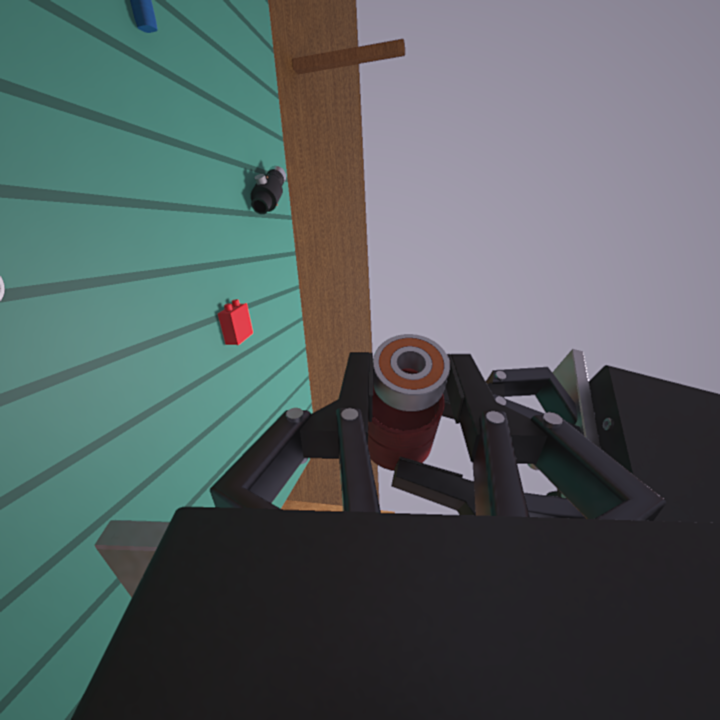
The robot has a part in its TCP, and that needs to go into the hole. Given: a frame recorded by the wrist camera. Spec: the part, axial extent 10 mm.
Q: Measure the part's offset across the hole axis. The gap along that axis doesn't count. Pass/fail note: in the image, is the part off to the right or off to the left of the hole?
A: Off to the right
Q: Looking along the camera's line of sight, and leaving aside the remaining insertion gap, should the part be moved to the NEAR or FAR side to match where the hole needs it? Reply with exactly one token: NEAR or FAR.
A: NEAR
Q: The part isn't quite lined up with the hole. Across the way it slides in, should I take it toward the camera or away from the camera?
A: toward
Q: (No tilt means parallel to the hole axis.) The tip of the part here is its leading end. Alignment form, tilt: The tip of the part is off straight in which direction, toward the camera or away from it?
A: The tip is off straight by 3° away from the camera.
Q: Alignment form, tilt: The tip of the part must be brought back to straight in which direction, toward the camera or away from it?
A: The tip must be brought back 3° toward the camera.
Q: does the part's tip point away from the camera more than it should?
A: yes
